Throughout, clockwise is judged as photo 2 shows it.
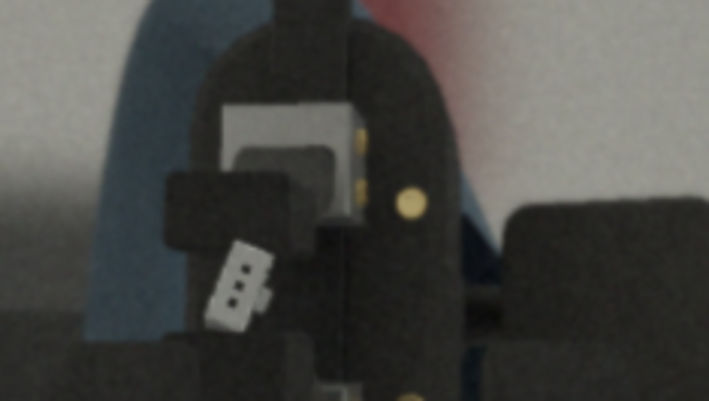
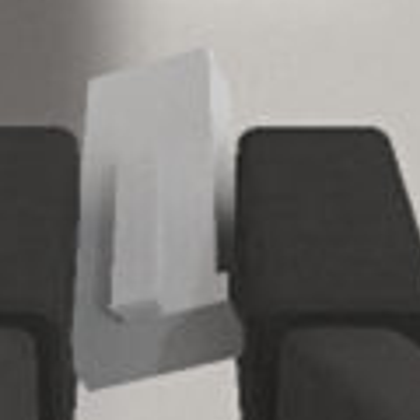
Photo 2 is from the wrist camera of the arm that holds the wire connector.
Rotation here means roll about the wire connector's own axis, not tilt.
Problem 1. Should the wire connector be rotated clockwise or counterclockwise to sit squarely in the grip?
Clockwise
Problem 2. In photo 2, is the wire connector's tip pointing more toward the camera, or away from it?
Away
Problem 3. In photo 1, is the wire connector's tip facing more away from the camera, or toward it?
Toward
